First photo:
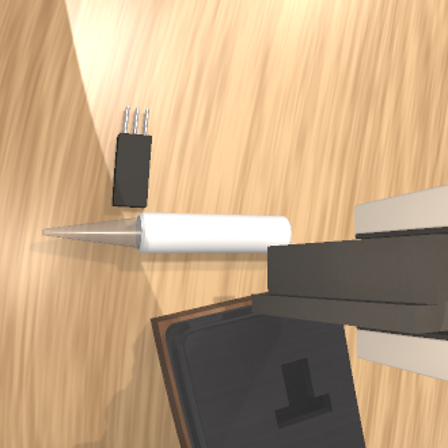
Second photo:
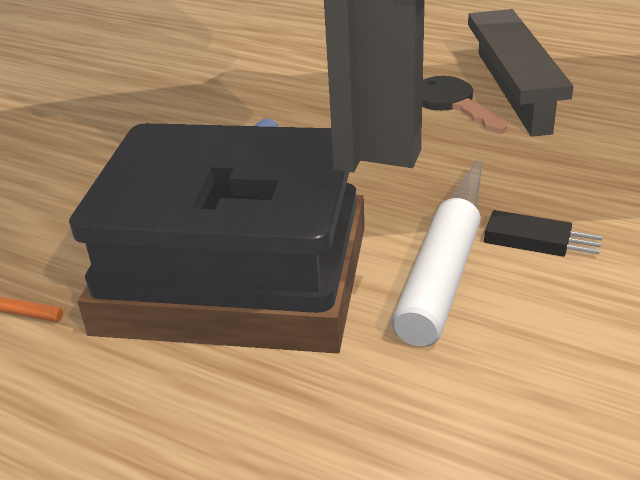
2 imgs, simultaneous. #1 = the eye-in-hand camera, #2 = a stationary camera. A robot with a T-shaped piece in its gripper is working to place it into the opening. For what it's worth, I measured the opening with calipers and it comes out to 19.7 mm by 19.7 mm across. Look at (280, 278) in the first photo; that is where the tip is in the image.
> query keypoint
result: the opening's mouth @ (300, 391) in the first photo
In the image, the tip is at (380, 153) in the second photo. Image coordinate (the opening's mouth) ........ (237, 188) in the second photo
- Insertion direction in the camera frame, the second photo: [0.06, 0.80, 0.59]
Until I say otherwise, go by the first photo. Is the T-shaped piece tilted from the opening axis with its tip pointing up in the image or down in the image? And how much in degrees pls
2° down
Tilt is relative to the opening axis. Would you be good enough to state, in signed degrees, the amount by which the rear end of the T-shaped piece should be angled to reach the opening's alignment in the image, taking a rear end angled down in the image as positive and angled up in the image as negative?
+2°
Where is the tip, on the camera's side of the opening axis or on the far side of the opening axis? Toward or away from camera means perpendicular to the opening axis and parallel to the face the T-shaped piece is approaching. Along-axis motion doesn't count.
Camera's side
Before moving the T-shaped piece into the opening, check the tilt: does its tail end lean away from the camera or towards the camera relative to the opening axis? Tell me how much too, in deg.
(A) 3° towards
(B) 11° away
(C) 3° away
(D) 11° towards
C
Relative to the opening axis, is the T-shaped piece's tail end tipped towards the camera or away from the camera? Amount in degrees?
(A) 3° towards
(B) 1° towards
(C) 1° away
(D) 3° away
D
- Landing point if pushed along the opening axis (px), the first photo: (267, 277)
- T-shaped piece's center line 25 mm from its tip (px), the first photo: (325, 279)
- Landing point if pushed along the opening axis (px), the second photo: (381, 186)
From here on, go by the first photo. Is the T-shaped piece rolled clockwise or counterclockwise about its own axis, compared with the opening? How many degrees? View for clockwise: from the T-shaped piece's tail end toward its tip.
10° clockwise
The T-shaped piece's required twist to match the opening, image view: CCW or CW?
CCW
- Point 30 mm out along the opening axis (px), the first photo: (346, 411)
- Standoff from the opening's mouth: 0.0097 m
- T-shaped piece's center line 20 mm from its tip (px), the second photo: (379, 83)
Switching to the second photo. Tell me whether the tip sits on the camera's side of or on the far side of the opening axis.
Camera's side
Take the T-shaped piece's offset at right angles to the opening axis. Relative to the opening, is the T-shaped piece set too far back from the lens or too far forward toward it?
Too far forward toward the lens, 4.1 mm.
